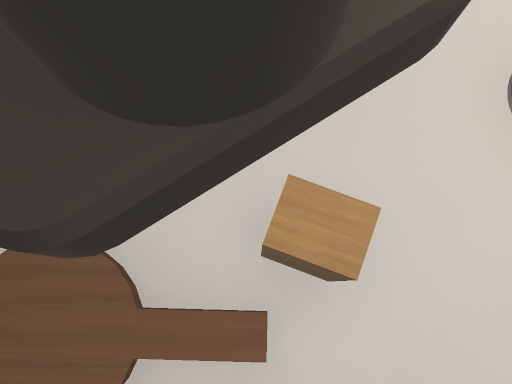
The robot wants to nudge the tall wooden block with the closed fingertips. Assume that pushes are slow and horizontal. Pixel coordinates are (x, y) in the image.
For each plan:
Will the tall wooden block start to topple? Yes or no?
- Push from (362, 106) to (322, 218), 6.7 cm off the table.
Yes
